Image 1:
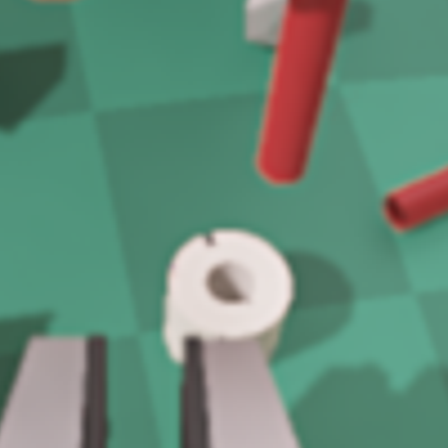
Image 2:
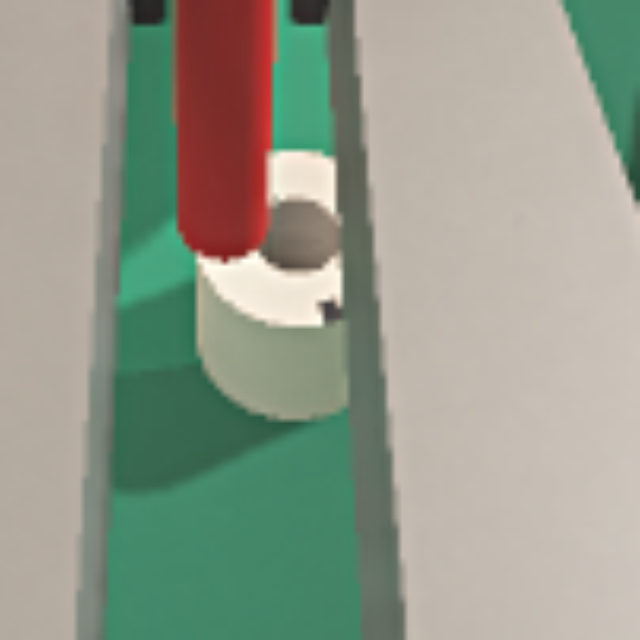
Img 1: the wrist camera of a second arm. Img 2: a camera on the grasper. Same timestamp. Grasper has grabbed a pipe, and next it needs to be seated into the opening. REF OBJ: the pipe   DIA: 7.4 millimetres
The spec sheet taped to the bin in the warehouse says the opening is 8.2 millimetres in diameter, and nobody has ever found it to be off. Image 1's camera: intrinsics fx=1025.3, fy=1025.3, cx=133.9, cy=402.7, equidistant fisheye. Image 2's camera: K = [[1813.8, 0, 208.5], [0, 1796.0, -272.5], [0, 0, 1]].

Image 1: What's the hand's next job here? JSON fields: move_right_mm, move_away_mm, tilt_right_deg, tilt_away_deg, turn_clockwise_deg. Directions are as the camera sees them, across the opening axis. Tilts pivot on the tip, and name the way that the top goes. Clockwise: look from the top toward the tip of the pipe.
{"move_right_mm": -4.3, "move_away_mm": -11.6, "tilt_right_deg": 0, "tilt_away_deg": 0, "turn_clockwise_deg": 0}
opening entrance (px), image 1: (230, 282)
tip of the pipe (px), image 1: (282, 164)
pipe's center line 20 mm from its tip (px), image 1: (301, 75)
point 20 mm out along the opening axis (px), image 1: (243, 209)
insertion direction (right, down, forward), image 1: [-0.01, 0.41, 0.91]
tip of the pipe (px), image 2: (222, 222)
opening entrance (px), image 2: (297, 235)
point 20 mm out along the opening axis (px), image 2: (304, 102)
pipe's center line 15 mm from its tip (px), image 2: (223, 110)
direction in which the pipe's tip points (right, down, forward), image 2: [0.00, 0.76, 0.65]
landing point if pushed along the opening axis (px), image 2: (221, 334)
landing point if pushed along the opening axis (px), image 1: (268, 228)
